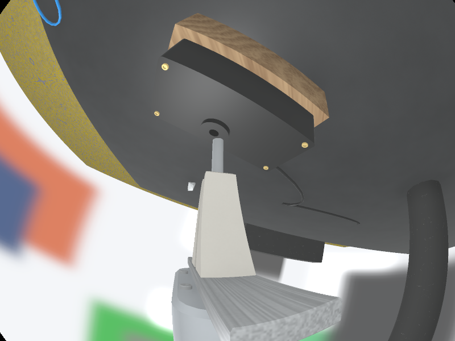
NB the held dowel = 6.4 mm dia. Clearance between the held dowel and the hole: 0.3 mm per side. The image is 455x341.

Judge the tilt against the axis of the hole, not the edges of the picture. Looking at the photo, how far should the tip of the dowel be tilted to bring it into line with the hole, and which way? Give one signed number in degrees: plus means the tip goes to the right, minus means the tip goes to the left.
18°
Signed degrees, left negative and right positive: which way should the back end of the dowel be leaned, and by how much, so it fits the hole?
-18°
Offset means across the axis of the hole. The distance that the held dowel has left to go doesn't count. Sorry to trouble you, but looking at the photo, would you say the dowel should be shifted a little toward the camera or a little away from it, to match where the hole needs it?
away
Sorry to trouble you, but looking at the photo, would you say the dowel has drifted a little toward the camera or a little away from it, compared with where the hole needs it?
toward
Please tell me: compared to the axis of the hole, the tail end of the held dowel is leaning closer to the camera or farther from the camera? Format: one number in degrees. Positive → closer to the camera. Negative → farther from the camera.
-3
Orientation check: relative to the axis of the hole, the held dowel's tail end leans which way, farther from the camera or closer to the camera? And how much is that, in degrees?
3° farther
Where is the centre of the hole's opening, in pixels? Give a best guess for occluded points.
(213, 133)
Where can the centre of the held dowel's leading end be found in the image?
(218, 140)
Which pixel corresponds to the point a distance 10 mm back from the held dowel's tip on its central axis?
(217, 156)
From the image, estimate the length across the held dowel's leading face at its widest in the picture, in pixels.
11
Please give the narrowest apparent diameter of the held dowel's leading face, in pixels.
5
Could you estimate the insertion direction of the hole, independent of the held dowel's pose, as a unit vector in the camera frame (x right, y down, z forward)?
[0.26, -0.86, 0.44]
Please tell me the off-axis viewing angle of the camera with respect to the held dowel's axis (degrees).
60
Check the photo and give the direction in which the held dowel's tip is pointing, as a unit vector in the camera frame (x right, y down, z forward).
[-0.01, -0.95, 0.33]
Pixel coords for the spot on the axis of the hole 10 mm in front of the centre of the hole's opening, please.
(208, 144)
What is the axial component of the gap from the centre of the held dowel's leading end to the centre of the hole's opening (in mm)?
11.7
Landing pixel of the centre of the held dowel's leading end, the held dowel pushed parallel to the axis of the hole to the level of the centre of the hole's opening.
(223, 126)
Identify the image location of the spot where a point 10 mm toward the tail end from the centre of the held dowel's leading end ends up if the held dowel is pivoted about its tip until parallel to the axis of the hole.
(212, 154)
